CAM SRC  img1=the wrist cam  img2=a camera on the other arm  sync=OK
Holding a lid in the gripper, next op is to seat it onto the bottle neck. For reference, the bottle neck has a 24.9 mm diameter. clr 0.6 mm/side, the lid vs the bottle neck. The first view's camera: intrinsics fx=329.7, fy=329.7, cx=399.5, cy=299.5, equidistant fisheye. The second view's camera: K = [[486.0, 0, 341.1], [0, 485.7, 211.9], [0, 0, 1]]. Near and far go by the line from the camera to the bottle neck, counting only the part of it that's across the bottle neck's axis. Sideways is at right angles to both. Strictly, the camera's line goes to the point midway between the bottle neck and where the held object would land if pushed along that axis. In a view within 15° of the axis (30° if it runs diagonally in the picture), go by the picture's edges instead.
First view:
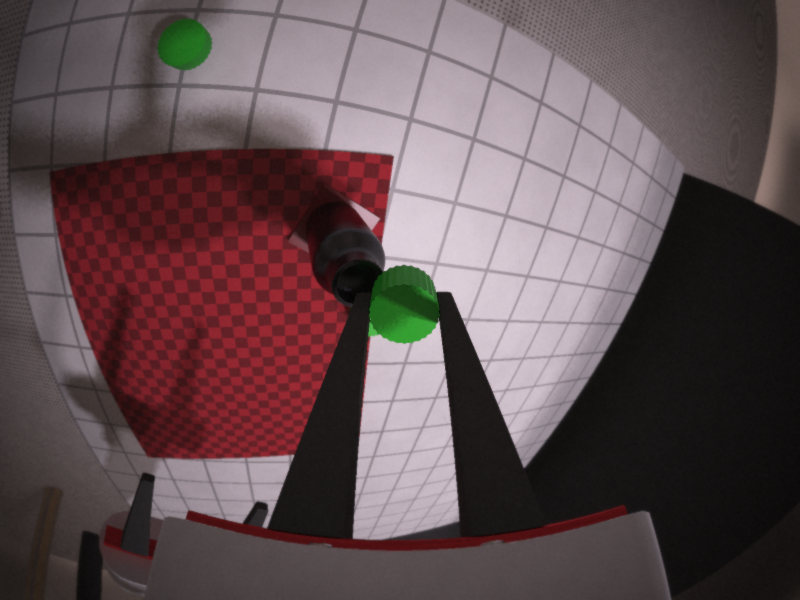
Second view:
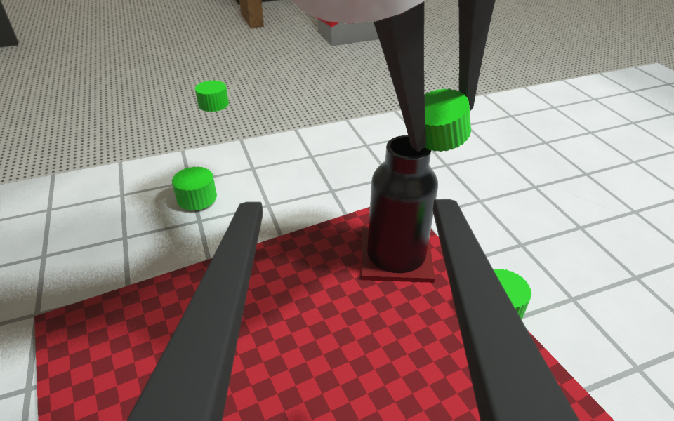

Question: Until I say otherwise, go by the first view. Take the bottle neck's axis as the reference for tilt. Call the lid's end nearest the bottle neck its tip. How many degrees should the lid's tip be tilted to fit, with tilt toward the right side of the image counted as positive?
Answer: -16.3°
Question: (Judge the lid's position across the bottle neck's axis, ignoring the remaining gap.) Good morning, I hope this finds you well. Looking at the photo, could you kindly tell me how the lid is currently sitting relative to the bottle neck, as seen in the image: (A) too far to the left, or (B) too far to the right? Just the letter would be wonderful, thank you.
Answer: B
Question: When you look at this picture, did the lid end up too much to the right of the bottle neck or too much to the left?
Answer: right
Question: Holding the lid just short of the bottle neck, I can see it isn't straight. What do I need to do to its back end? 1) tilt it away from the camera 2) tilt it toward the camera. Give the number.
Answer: 1
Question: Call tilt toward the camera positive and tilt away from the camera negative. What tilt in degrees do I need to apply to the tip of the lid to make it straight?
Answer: +8.7°
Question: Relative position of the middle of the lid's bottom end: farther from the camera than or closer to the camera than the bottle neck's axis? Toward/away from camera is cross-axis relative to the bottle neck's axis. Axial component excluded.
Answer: farther
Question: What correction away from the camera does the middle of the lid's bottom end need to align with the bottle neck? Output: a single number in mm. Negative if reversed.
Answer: -13.4
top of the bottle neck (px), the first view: [358, 284]
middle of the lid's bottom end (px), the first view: [404, 293]
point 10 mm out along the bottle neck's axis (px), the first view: [363, 295]
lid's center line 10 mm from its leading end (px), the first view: [404, 304]
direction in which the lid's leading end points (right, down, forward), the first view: [0.00, -0.50, 0.86]
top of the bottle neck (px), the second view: [408, 146]
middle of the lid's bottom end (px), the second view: [443, 132]
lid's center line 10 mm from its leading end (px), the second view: [441, 119]
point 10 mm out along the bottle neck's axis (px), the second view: [410, 130]
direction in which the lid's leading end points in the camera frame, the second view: [0.26, 0.62, 0.74]
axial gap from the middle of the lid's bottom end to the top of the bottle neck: 4.8 mm
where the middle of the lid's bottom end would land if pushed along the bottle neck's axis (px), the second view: [442, 140]
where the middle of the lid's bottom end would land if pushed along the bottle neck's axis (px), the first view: [400, 288]
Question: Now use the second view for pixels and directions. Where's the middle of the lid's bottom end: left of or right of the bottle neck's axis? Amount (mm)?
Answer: 17.8 mm right
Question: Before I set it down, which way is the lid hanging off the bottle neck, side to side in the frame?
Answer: Right
